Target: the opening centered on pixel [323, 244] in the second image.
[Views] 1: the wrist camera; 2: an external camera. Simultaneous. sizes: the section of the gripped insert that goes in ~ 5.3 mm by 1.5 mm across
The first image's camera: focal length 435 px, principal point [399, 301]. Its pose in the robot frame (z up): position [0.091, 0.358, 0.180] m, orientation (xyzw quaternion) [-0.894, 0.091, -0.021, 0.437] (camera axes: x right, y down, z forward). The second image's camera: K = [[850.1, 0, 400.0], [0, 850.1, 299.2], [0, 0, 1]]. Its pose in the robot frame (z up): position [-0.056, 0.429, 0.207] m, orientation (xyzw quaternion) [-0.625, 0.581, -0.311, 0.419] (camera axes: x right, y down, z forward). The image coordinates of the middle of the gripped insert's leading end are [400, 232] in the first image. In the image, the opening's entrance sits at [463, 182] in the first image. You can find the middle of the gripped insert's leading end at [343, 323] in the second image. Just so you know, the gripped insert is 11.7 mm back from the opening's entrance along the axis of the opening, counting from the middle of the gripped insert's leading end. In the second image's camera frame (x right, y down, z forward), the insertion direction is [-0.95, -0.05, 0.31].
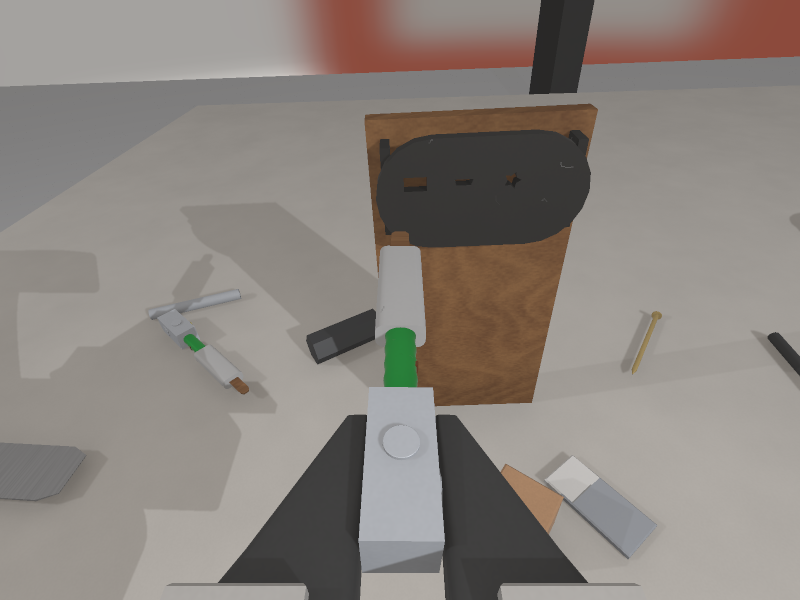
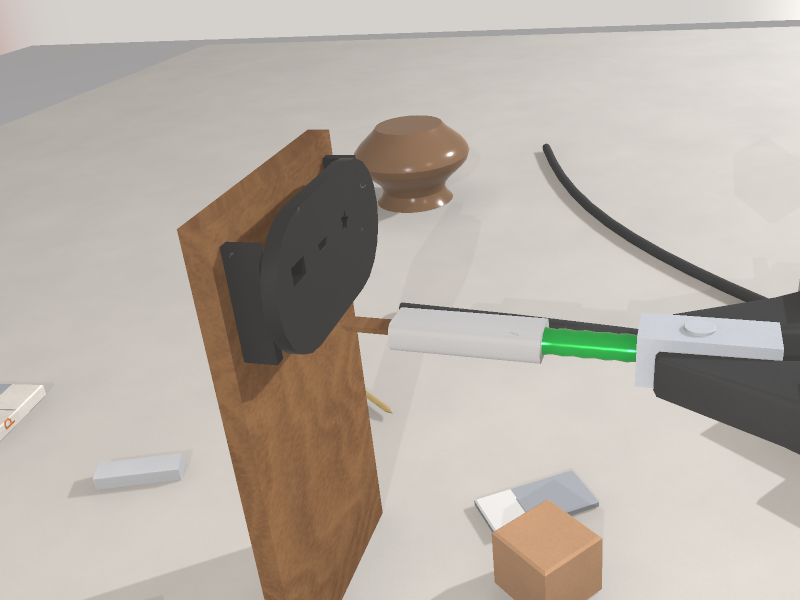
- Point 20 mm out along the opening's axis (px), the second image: [400, 247]
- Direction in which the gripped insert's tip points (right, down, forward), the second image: [-0.95, -0.07, 0.31]
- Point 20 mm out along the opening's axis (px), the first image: [473, 211]
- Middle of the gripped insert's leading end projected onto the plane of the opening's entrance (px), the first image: [399, 215]

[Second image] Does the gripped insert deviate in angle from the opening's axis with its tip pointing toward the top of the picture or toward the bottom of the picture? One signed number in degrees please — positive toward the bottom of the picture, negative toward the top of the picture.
-1

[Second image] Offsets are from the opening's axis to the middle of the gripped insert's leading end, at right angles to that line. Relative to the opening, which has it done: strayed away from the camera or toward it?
toward
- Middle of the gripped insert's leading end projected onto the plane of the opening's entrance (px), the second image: [296, 320]
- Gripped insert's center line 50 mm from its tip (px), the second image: [564, 342]
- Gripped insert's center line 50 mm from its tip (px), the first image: [400, 350]
